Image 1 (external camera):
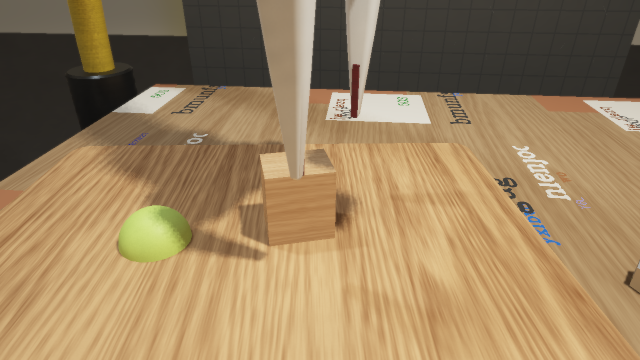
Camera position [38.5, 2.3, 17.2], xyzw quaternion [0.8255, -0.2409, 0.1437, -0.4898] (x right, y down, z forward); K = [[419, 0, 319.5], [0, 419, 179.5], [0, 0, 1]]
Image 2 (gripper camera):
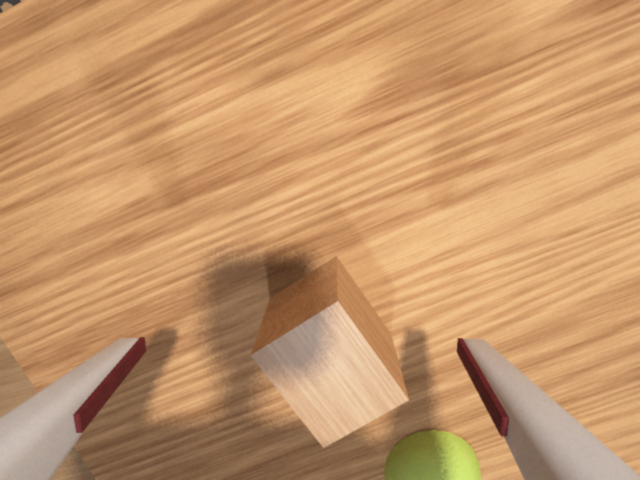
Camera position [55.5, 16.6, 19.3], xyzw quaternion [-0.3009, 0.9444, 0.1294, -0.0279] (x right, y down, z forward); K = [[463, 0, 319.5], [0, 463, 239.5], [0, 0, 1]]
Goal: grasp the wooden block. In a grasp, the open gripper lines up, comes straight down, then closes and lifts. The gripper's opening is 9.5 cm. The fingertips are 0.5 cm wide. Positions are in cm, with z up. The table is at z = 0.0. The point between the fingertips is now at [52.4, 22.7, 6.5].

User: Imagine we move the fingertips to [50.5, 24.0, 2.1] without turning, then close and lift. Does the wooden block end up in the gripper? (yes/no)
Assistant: yes
